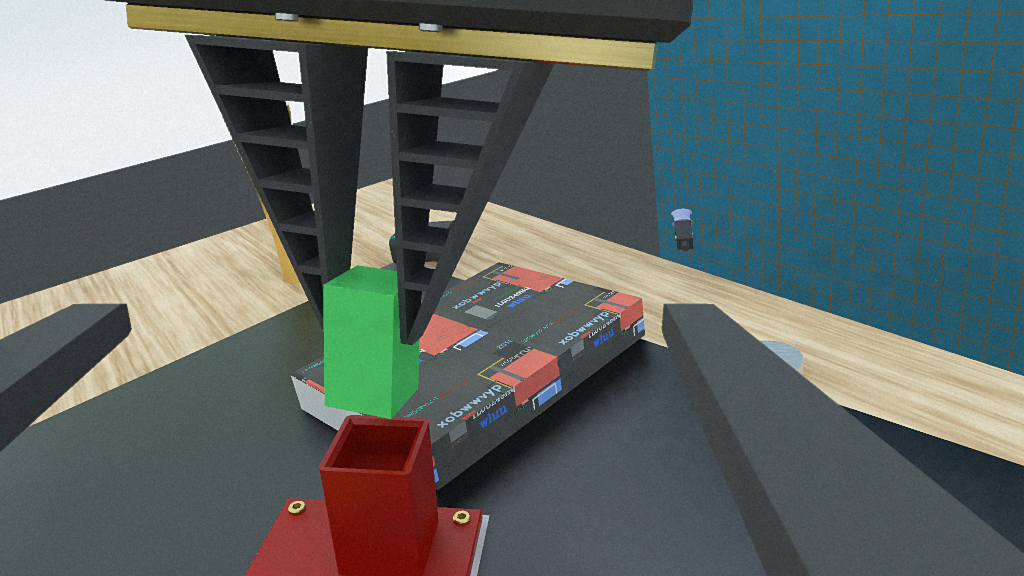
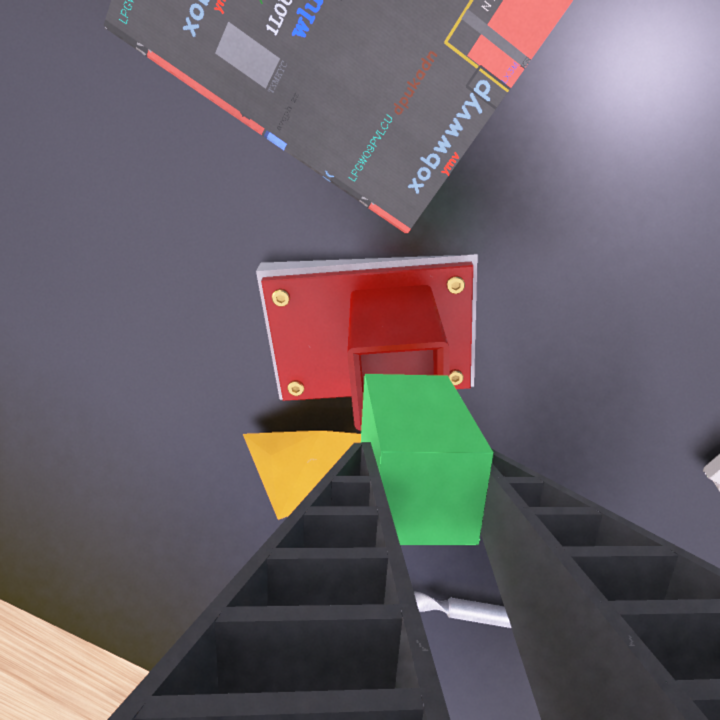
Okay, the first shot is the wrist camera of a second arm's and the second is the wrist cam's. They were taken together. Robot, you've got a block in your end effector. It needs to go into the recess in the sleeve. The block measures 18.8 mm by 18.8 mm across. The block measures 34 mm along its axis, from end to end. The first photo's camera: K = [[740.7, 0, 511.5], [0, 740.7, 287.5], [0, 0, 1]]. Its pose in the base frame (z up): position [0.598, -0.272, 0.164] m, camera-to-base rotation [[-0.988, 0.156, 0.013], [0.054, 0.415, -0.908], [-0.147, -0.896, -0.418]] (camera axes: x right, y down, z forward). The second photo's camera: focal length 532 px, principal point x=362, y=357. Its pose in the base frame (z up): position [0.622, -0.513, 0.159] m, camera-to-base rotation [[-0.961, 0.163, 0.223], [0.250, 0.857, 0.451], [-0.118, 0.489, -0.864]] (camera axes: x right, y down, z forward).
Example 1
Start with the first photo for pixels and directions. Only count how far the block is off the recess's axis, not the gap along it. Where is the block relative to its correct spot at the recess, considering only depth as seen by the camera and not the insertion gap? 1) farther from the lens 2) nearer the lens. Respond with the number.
1

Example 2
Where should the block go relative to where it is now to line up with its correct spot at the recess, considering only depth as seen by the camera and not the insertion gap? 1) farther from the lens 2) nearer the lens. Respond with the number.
2

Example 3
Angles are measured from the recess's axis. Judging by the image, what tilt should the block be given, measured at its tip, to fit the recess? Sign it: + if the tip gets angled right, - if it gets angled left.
7°

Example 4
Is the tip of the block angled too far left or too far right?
Too far left

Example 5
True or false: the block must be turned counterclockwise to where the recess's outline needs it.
True

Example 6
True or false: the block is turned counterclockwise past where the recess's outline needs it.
False

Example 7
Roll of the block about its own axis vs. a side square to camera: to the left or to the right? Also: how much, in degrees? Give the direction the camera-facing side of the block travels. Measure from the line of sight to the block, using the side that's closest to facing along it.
Left, 24°

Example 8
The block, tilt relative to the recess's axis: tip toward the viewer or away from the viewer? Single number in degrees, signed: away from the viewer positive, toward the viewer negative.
-6

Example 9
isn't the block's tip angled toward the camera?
yes

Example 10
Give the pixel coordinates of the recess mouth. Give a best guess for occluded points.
x=376, y=443

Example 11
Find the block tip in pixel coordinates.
x=372, y=397

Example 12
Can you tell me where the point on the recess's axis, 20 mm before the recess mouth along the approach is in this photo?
x=367, y=382

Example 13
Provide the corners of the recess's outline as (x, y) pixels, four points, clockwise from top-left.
x=353, y=420, x=418, y=423, x=401, y=467, x=330, y=464

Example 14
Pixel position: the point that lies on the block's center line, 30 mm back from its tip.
x=374, y=293

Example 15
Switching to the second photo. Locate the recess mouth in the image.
x=400, y=388

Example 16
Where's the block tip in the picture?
x=403, y=412

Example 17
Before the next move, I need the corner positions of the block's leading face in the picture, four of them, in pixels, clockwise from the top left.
x=364, y=373, x=448, y=375, x=439, y=448, x=360, y=448

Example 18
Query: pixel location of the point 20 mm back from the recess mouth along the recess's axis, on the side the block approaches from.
x=405, y=436

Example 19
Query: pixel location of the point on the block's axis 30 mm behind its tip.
x=428, y=488

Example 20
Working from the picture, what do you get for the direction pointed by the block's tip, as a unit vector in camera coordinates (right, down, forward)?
[-0.07, -0.35, 0.93]

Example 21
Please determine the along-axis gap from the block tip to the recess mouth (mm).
13.8 mm

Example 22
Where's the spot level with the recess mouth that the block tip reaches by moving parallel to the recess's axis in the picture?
x=399, y=381

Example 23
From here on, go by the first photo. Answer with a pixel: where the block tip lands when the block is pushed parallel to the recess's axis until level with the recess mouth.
x=378, y=438

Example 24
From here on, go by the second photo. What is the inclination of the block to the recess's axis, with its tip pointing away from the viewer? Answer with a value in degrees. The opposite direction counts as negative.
8

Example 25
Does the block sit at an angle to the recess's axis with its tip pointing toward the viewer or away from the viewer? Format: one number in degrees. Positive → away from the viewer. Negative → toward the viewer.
8
